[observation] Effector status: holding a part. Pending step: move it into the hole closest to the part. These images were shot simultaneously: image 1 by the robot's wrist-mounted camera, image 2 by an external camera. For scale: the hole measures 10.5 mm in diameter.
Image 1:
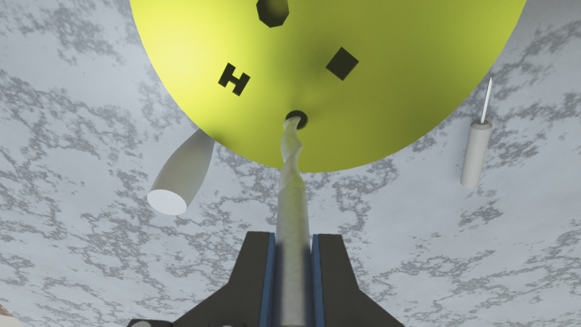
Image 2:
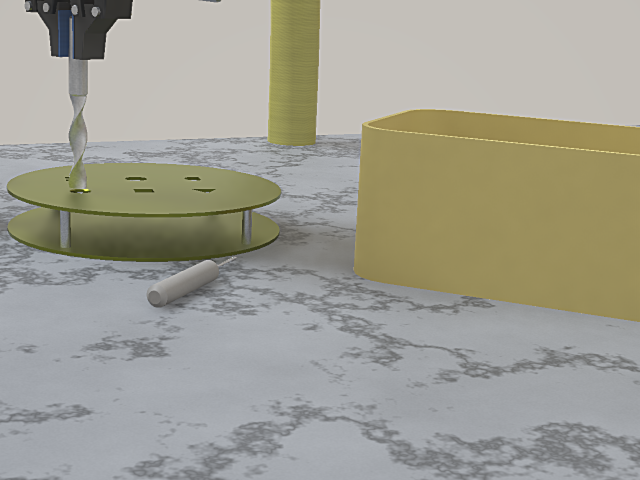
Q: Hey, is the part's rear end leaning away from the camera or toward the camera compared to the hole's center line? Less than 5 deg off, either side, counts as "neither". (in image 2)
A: neither

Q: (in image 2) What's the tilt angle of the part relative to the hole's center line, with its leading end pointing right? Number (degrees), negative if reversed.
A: 0

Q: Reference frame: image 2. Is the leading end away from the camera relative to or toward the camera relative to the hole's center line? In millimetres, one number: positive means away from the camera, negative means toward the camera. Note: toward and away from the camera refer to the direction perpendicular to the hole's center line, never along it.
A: 2

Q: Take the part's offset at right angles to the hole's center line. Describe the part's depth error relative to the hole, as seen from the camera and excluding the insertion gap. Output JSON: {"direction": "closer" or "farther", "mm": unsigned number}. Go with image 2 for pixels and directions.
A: {"direction": "farther", "mm": 2}
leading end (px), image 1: [291, 121]
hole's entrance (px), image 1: [296, 120]
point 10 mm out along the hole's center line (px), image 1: [296, 131]
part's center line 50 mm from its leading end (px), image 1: [292, 199]
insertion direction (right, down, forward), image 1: [0.05, -0.62, 0.78]
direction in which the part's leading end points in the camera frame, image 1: [0.02, -0.63, 0.77]
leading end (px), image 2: [77, 187]
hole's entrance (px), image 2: [80, 191]
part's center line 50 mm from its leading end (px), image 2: [78, 91]
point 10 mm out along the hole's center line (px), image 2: [80, 172]
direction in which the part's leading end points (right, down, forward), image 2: [-0.06, 0.96, 0.26]
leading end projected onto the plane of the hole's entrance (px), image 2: [77, 190]
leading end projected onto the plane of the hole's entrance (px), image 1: [291, 120]
